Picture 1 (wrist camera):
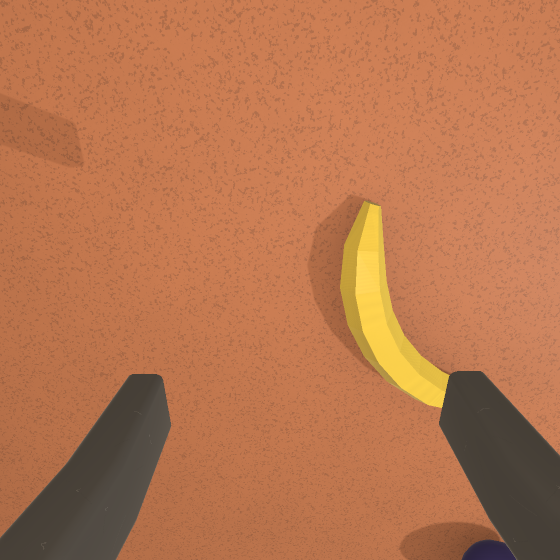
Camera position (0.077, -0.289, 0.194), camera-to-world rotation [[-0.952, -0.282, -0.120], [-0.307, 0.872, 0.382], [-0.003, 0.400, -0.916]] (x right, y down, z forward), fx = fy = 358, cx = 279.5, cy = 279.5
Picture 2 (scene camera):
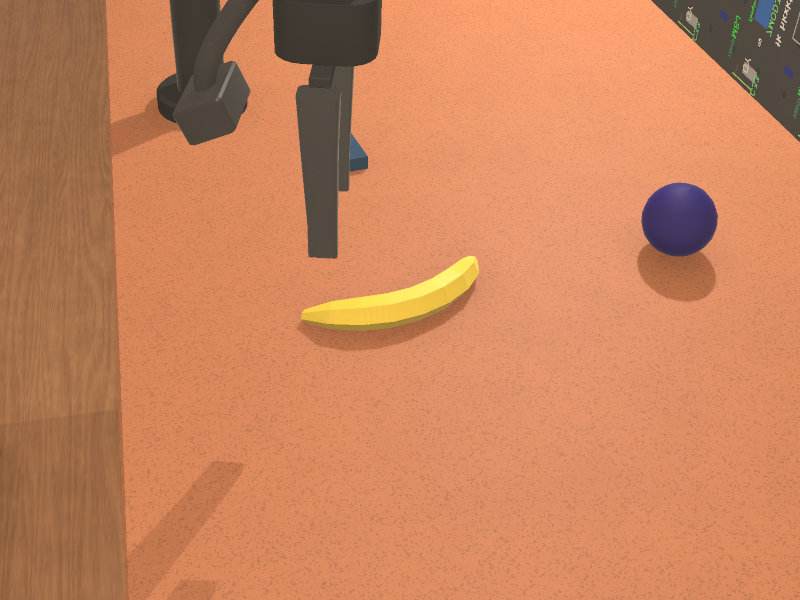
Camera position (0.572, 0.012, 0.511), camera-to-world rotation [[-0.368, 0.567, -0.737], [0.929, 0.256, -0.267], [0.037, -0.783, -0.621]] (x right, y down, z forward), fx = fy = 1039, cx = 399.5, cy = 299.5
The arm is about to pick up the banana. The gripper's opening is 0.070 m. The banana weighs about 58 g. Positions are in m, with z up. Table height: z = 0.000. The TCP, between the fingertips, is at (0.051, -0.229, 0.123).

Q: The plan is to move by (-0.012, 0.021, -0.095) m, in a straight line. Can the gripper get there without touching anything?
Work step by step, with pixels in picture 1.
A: Path of the gripper's tip: (305, 402) to (301, 308)
Height above the table: 0.123 m to 0.028 m
Nothing is in the way.
Answer: Yes

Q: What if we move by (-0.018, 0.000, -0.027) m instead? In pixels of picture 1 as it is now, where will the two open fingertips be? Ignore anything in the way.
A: (244, 358) and (458, 356)

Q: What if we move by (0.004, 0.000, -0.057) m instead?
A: (200, 298) and (375, 296)

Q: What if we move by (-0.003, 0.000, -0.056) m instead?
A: (216, 304) and (392, 302)

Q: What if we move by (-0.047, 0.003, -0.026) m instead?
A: (325, 387) and (532, 385)

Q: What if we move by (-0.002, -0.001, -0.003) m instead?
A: (180, 393) and (447, 391)

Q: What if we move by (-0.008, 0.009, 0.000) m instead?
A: (189, 434) and (453, 432)
